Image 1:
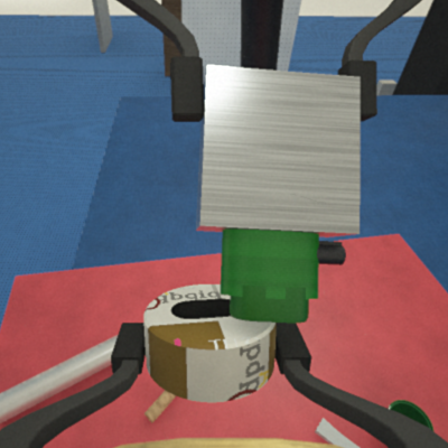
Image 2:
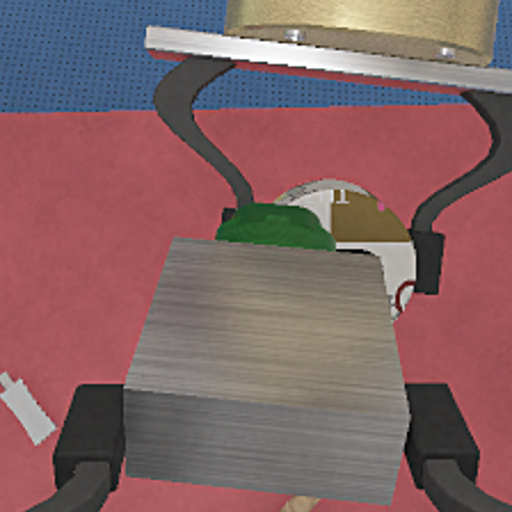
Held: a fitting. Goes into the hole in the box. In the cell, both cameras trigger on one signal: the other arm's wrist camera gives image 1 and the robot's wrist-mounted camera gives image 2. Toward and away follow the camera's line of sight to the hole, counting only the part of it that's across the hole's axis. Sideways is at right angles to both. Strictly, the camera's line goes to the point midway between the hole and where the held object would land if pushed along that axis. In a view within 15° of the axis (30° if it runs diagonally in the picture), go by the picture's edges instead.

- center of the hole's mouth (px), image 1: x=206, y=308
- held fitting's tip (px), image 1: x=268, y=318
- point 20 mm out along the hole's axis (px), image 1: x=205, y=245
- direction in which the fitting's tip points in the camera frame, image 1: [-0.05, 0.99, -0.09]
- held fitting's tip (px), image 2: x=276, y=225
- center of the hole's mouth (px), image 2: x=338, y=274
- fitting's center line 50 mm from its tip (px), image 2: x=266, y=373
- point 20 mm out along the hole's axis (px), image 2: x=353, y=301
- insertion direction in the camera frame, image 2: [-0.02, -0.14, 0.99]
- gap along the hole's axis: 2 mm
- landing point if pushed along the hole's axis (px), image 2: x=275, y=223
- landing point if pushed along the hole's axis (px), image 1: x=268, y=325

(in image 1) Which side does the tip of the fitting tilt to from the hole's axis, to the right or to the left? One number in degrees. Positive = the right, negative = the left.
-1.3

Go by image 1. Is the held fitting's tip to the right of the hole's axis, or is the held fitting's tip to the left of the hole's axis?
right

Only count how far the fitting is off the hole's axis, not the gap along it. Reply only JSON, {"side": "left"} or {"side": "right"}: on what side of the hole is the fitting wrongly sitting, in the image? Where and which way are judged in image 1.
{"side": "right"}

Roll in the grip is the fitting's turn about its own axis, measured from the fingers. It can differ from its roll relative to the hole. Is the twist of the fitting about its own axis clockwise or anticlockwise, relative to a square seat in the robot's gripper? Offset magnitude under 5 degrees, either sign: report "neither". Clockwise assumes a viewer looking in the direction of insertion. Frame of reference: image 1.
neither

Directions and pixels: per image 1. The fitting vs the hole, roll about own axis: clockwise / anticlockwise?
clockwise

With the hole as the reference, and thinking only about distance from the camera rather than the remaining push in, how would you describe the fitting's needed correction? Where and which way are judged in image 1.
Further from the camera

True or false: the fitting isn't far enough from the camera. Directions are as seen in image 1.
True

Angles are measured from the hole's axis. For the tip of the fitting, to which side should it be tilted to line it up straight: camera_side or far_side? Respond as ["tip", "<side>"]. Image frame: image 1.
["tip", "far_side"]

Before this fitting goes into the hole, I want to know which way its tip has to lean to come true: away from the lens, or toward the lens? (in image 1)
Away from the lens

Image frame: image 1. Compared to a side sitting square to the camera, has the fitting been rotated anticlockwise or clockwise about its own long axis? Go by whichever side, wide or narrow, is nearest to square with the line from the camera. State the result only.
anticlockwise

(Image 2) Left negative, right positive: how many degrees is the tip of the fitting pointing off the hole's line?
12.1°

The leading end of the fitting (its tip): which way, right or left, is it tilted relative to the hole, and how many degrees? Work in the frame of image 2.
Right, 12.1°
